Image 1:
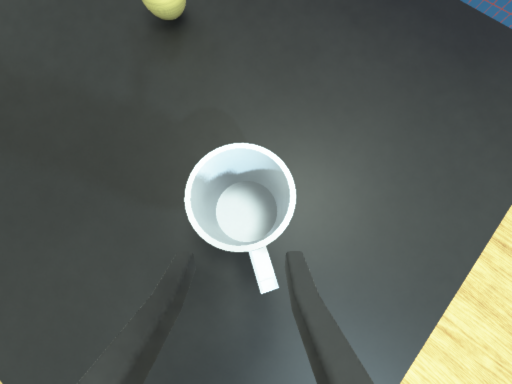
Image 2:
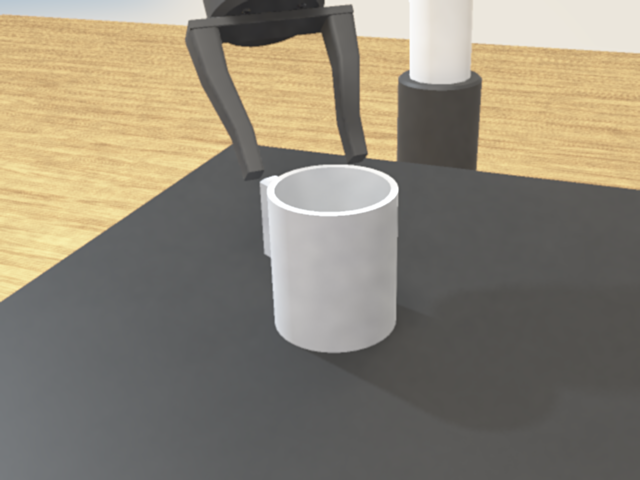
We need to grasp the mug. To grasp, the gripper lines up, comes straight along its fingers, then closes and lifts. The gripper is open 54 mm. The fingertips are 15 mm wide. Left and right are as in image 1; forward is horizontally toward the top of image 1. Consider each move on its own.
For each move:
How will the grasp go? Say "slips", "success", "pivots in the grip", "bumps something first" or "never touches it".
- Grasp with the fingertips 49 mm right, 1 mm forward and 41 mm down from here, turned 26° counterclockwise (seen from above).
bumps something first
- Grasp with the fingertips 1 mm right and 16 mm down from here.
success
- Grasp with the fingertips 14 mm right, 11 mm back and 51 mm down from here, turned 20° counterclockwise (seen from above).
success
